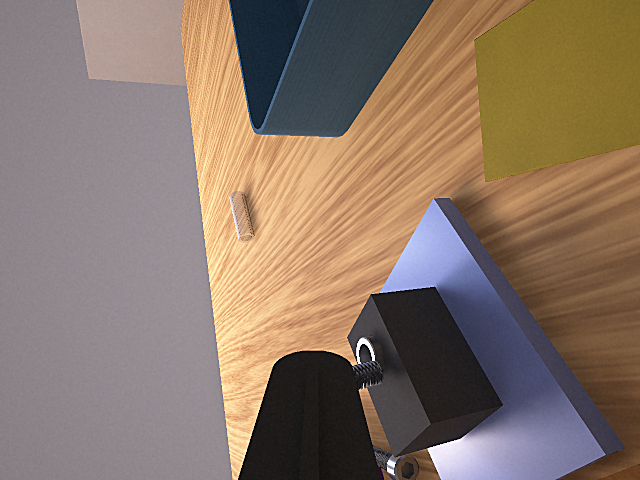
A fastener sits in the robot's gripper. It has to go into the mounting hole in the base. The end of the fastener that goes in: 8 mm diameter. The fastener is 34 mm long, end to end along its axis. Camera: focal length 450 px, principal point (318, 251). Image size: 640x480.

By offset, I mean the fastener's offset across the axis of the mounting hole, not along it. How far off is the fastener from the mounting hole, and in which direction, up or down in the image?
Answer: 5.2 mm down
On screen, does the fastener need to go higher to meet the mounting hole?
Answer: Yes
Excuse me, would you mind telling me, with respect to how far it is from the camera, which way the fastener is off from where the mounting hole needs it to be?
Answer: Too near the camera
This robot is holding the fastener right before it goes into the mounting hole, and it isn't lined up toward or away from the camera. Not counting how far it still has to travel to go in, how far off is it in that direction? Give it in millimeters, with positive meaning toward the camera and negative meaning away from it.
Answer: +7.0 mm
